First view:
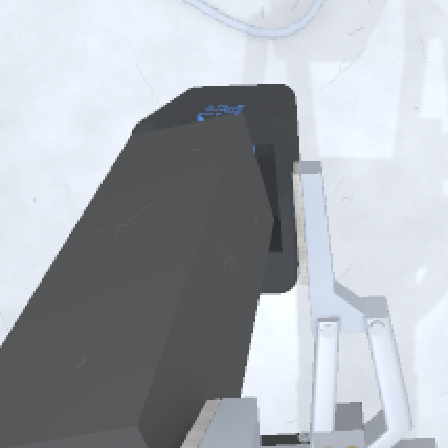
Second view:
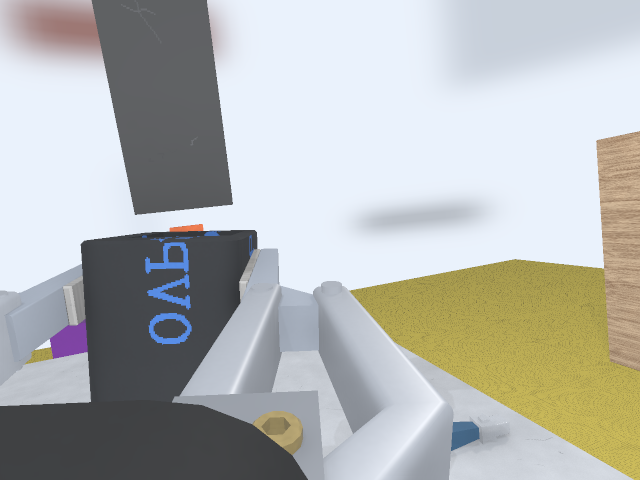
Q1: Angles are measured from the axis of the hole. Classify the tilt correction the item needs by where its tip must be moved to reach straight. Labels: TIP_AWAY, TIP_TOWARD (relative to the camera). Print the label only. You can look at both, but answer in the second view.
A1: TIP_TOWARD
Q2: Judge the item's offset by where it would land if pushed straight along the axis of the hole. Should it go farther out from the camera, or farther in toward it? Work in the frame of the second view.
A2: Farther in toward the camera, 8.7 mm.
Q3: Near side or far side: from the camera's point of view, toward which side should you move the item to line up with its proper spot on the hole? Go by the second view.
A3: Near side
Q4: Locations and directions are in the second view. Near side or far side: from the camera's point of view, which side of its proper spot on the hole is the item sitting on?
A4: Far side
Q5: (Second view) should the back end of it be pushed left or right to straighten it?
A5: right
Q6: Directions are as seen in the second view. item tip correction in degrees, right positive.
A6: -6
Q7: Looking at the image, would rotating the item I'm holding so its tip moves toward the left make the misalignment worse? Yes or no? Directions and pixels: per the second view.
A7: No
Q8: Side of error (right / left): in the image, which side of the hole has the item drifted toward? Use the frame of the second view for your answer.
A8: Left
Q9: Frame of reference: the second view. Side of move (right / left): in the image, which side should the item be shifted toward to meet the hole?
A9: Right
